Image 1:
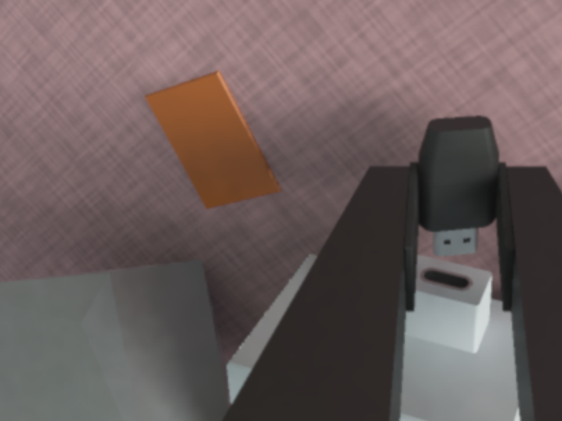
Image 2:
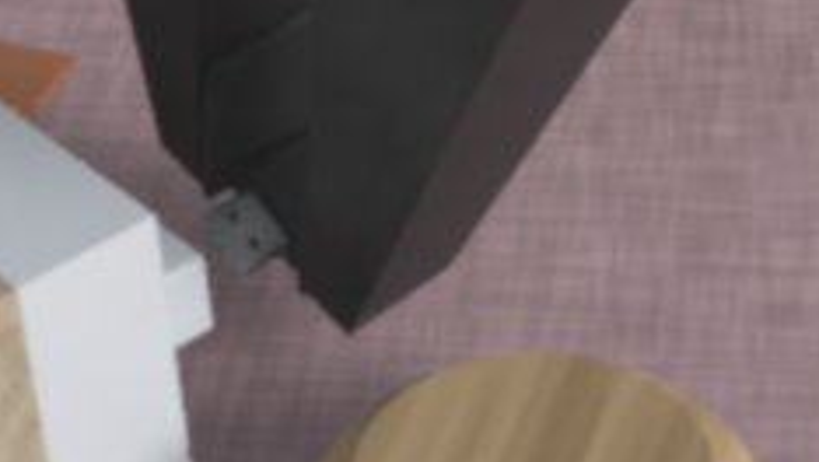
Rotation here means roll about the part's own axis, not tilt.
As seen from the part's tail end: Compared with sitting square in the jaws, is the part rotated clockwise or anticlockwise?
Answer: Anticlockwise

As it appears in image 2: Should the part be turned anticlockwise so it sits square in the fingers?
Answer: Yes
